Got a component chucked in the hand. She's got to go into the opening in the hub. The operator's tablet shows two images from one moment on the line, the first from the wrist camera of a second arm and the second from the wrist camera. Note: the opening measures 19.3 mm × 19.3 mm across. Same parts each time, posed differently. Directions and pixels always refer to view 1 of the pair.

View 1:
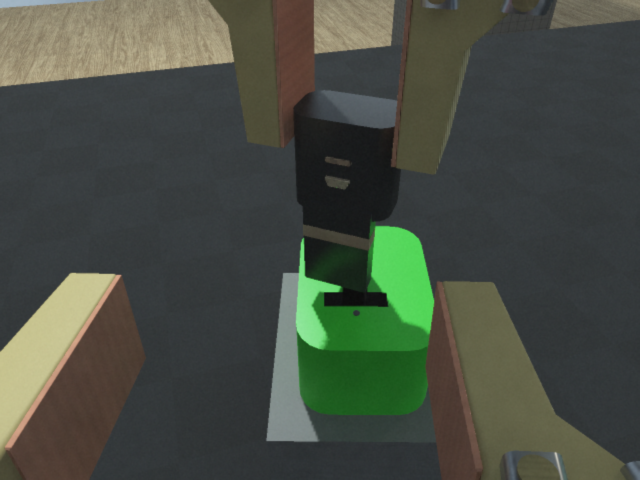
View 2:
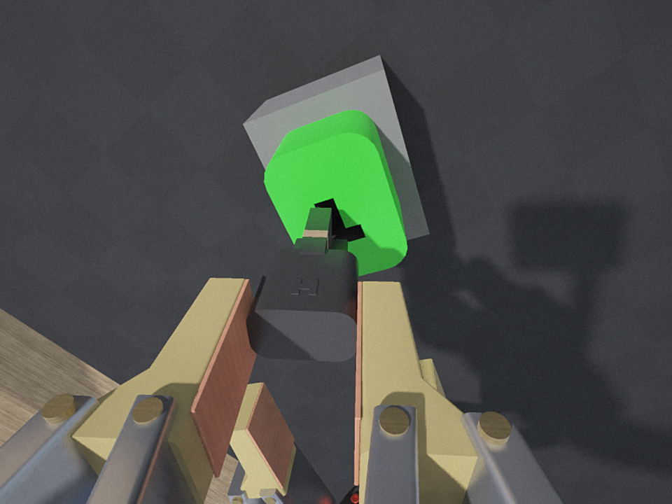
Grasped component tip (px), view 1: [344, 266]
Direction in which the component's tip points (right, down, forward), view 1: [0.00, 0.78, 0.62]

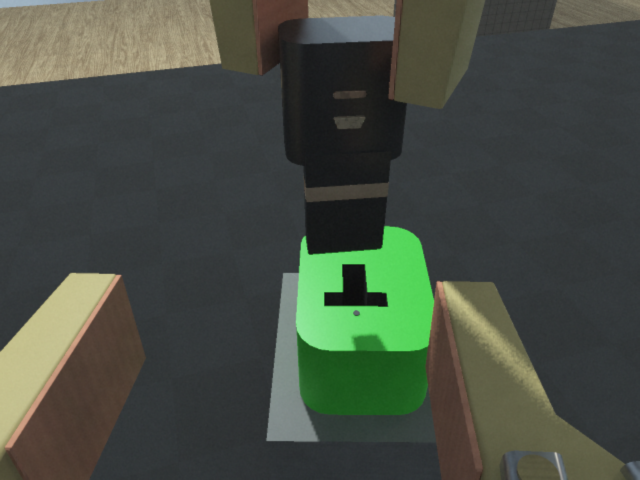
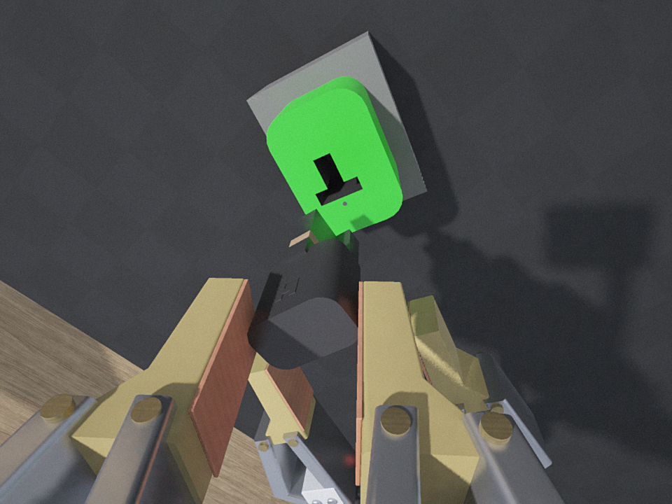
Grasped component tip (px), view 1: [339, 230]
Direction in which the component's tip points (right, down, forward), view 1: [0.00, 0.78, 0.62]

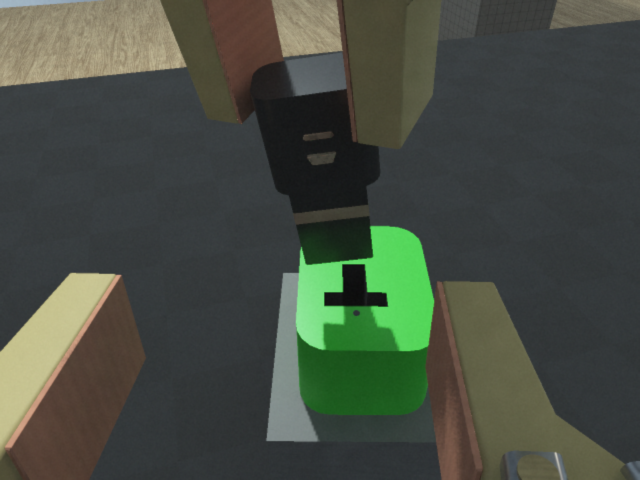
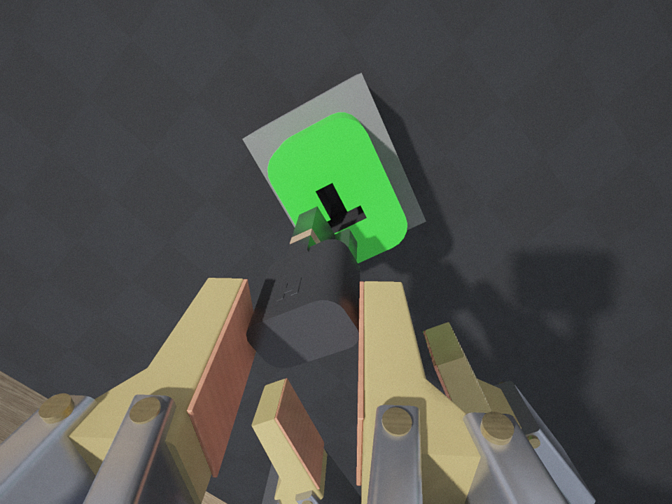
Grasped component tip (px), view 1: [338, 238]
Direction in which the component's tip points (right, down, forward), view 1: [0.14, 0.70, 0.70]

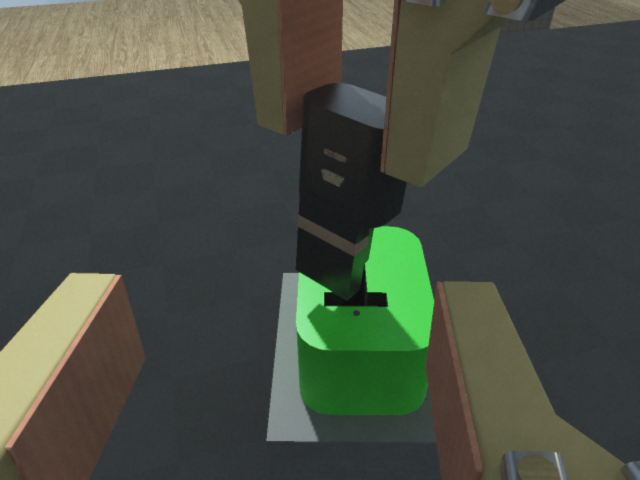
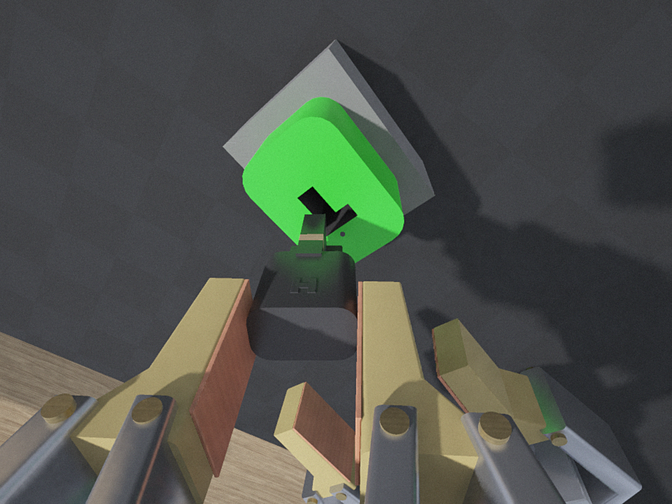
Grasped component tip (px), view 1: [340, 270]
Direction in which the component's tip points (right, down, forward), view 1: [-0.07, 0.79, 0.61]
